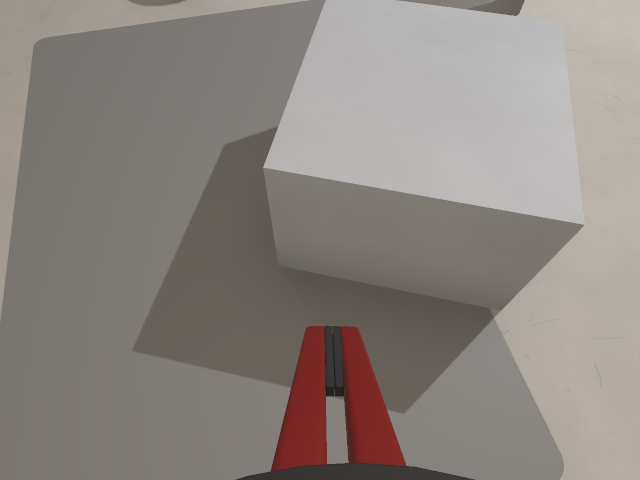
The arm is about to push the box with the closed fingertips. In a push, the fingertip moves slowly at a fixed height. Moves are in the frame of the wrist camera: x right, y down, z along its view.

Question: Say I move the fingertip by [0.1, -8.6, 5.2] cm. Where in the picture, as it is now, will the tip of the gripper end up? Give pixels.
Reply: [330, 117]

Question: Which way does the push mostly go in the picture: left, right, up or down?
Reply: up

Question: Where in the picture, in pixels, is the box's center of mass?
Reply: [414, 149]

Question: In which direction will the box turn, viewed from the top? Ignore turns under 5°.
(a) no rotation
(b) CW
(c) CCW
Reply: b

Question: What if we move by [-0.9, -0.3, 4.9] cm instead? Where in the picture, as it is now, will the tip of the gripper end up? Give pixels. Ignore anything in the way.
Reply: [308, 299]

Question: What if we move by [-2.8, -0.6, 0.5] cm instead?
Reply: [250, 309]

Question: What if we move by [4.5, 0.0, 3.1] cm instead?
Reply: [441, 314]

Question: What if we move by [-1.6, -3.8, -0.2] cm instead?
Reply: [284, 216]

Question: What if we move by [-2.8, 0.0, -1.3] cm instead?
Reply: [240, 339]

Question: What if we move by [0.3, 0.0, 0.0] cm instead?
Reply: [340, 329]

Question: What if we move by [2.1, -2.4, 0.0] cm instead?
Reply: [395, 257]
